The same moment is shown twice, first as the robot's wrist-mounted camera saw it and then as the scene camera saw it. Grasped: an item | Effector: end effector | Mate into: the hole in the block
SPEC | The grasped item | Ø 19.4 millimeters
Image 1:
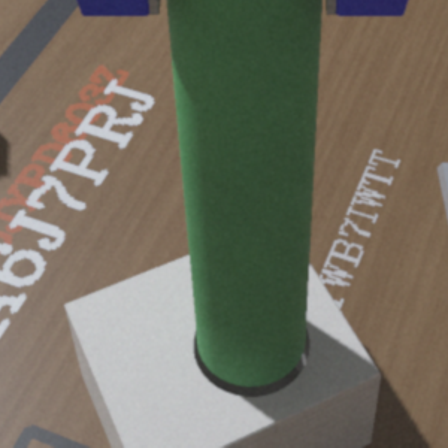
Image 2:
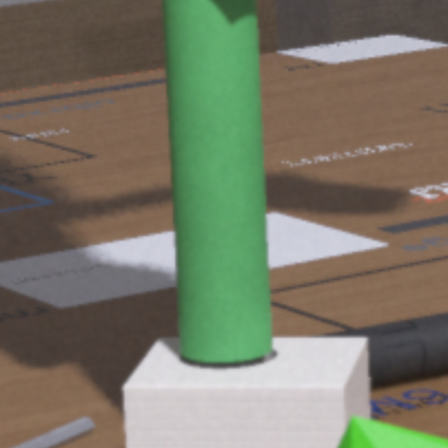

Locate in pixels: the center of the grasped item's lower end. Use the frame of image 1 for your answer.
(251, 337)
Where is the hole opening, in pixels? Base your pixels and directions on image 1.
(251, 343)
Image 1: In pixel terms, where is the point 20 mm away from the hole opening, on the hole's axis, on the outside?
(250, 279)
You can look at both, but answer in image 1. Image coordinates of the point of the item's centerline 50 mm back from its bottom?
(247, 151)
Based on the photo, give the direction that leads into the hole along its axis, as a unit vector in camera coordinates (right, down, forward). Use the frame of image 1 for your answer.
[0.00, 0.70, 0.71]
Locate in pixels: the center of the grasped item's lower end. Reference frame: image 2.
(226, 349)
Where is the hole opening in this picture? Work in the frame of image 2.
(228, 356)
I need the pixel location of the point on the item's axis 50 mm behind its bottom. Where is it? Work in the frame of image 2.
(214, 115)
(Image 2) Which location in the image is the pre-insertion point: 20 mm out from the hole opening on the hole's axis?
(223, 263)
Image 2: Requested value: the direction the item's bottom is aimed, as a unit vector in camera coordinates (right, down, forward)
[0.05, 0.99, 0.16]
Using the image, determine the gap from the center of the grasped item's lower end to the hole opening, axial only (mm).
1 mm
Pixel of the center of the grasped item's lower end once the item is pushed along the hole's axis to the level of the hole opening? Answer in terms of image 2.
(226, 356)
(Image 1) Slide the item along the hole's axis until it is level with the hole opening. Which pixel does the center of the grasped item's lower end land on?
(251, 341)
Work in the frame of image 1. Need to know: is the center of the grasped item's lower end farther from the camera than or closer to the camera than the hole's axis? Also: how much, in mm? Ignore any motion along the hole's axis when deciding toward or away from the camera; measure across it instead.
0 mm
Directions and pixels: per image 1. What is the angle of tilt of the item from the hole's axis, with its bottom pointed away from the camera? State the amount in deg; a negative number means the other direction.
0
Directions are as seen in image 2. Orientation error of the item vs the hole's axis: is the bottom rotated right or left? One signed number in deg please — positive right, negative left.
0
